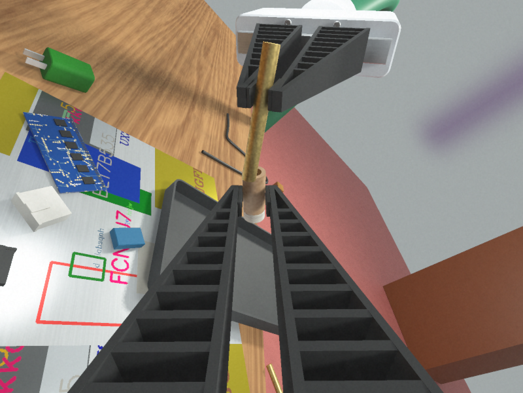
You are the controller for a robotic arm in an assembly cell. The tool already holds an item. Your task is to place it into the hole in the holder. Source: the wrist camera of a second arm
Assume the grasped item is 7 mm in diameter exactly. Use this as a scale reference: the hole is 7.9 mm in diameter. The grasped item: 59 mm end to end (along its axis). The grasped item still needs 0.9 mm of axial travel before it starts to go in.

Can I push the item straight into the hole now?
No. Swing the item's back end 10 deg to the left and 8 deg nearer to the camera, pivoting on its tip. Move the item 2.6 mm to the right and 7.7 mm further from the camera. Then slide it straight in.
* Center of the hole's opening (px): x=253, y=171
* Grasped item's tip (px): x=248, y=178
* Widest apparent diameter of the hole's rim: 15 px
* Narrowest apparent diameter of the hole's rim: 8 px
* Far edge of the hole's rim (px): x=253, y=167
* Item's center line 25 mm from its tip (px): x=257, y=129
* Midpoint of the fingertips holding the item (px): x=258, y=99
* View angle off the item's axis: 64 deg
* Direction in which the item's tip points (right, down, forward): [-0.16, 0.85, 0.50]
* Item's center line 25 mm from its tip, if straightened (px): x=247, y=131
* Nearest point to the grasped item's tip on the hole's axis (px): x=253, y=170
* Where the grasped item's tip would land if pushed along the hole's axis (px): x=248, y=180
